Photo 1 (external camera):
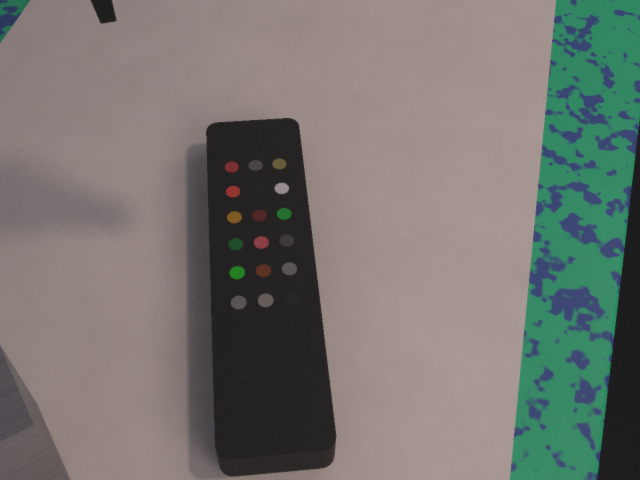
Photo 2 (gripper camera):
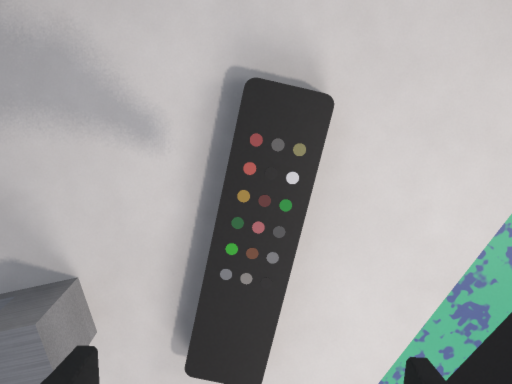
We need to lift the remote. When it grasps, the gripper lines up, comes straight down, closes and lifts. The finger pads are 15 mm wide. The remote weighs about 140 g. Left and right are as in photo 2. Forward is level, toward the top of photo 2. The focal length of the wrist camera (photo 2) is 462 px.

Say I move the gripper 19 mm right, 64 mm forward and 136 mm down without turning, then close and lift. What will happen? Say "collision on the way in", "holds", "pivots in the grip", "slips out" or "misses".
misses

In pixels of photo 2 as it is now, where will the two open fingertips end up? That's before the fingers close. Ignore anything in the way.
(213, 101) and (370, 106)

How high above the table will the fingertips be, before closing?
23 mm

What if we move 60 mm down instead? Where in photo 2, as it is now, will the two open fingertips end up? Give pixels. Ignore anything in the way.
(150, 275) and (358, 282)

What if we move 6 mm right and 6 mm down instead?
(125, 356) and (418, 366)

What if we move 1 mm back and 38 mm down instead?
(135, 305) and (371, 313)

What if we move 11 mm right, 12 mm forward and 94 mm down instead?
(190, 220) and (369, 226)

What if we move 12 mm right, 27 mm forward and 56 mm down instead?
(177, 214) and (398, 221)
